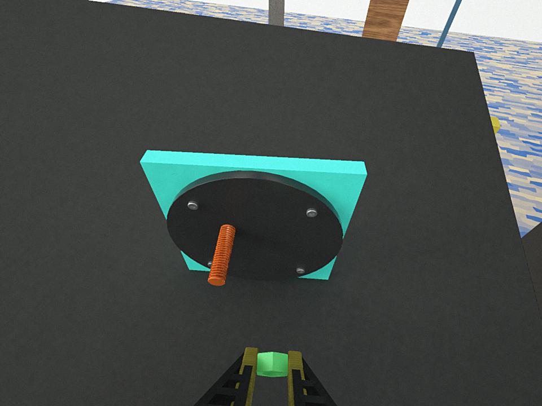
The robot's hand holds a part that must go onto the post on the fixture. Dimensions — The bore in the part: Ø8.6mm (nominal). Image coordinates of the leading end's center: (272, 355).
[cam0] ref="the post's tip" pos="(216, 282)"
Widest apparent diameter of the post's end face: 17 px
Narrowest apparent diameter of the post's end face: 7 px
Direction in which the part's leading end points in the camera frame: [0.03, -0.75, 0.66]
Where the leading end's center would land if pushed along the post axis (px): (275, 302)
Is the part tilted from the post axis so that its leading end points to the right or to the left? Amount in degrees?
3° left
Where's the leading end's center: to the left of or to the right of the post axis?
Right
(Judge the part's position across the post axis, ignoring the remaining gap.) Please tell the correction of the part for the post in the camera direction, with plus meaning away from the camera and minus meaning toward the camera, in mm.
-14.5 mm
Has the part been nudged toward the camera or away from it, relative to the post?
Away from it
